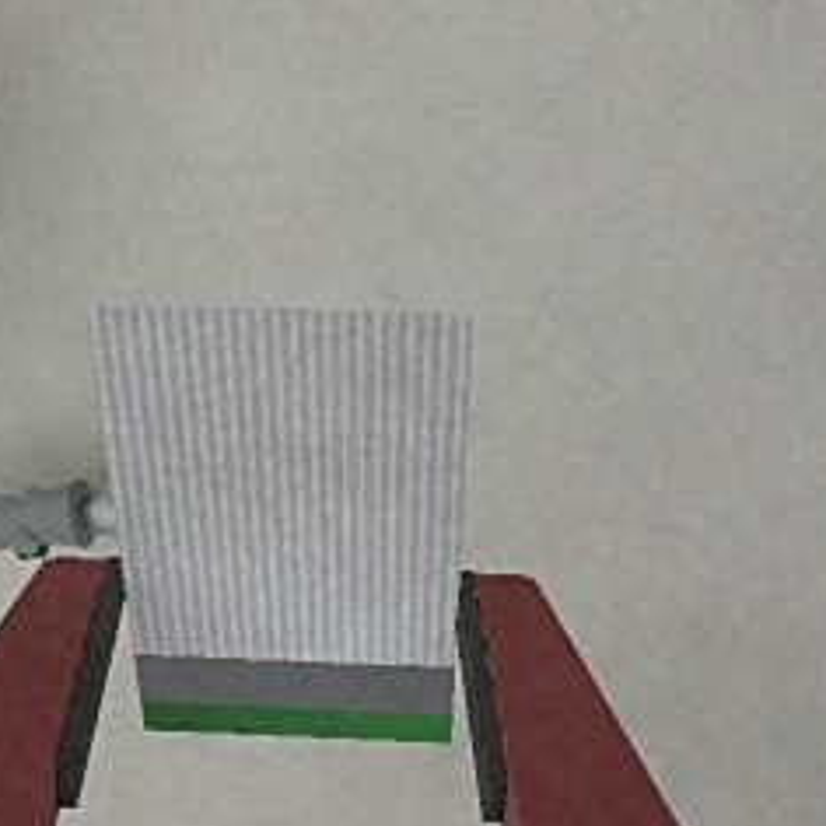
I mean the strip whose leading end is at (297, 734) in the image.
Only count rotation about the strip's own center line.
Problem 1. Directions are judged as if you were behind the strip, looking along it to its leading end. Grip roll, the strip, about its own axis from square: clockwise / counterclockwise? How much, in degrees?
4.1° clockwise
